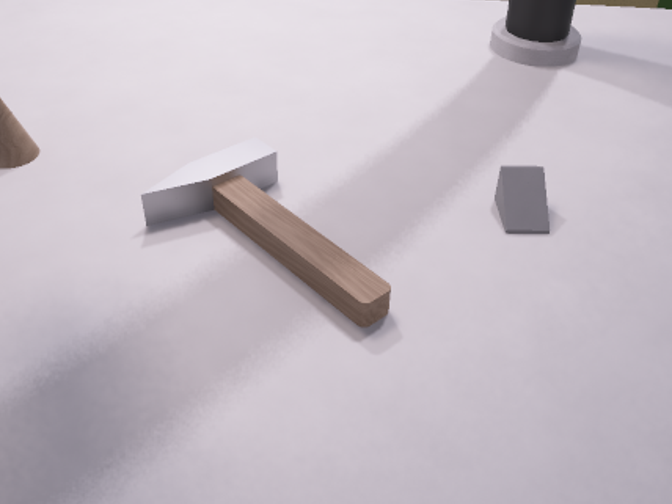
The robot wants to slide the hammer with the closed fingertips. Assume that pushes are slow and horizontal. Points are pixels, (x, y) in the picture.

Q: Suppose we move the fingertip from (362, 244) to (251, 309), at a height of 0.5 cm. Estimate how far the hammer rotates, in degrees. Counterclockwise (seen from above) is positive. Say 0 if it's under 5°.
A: -33
